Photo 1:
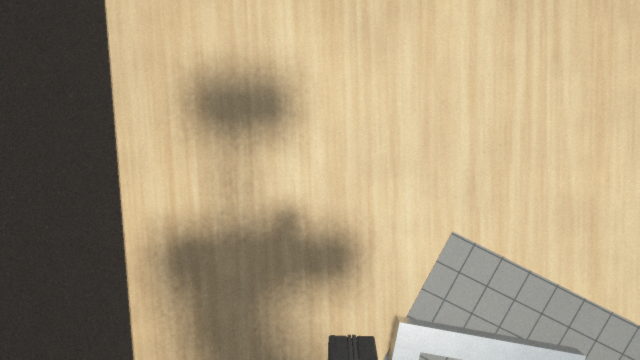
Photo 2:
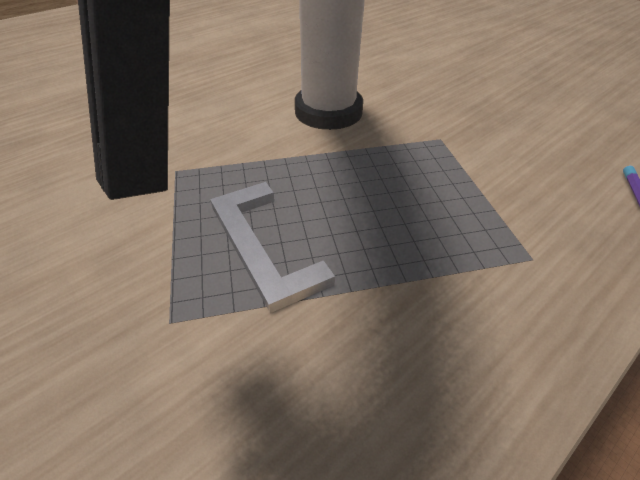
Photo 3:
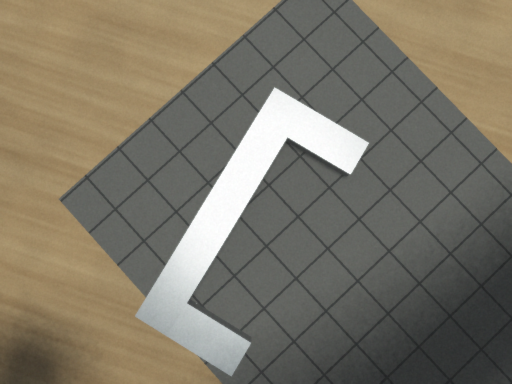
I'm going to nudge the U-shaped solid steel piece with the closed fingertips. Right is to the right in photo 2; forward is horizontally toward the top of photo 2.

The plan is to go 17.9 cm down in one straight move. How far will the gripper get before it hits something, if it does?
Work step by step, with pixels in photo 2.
Path of the gripper's tip: (132, 186) to (222, 410)
Height above the table: 19.3 cm to 1.4 cm
Nothing is in the way.
Answer: All the way
